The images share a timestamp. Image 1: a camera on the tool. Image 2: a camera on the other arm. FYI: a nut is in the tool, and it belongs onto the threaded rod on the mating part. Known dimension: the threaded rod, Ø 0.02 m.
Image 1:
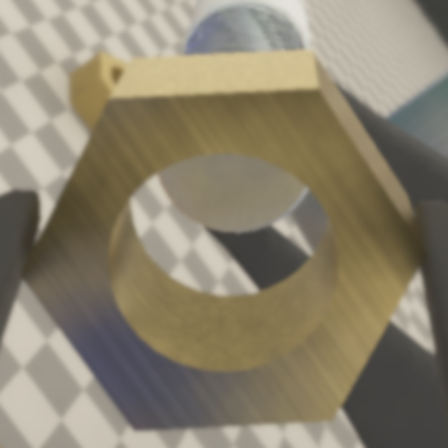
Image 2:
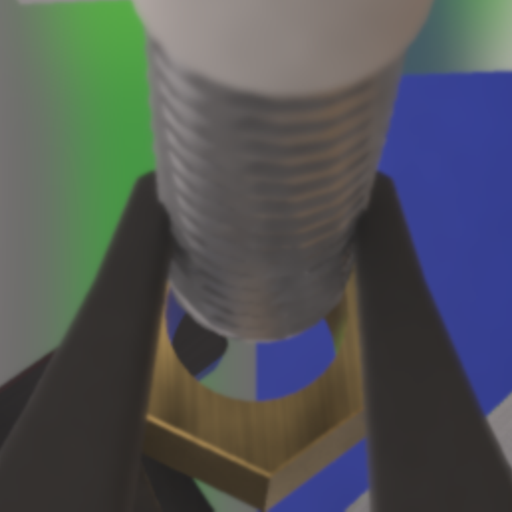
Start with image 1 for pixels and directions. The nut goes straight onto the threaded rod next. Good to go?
Yes. It's lined up and straight, so push it straight on.
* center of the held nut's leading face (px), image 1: (230,202)
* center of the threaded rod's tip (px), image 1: (235,156)
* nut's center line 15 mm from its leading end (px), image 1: (224,256)
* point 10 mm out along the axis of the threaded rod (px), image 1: (232,184)
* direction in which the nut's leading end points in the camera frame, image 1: [-0.03, -0.18, 0.98]
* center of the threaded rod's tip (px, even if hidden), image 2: (259,254)
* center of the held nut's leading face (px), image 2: (257,308)
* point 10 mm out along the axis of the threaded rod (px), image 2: (256,290)
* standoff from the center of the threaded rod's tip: 15.0 mm
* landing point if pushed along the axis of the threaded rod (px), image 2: (261,256)
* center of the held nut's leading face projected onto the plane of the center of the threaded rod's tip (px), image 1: (235,159)
